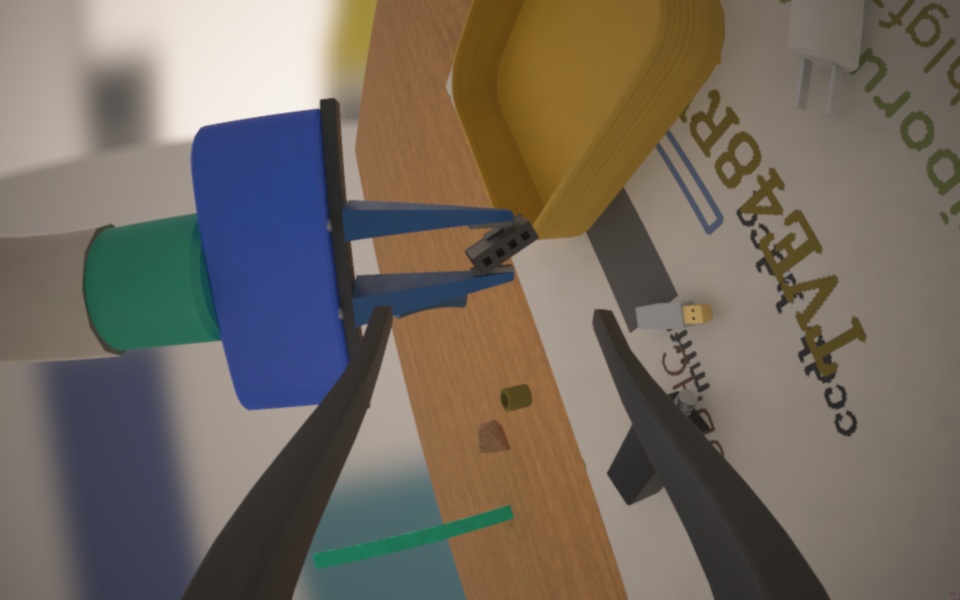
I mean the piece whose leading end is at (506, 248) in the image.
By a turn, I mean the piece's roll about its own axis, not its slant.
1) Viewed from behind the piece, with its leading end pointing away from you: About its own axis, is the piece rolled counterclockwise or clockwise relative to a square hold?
clockwise
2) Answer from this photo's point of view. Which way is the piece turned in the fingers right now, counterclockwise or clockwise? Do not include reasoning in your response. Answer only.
counterclockwise
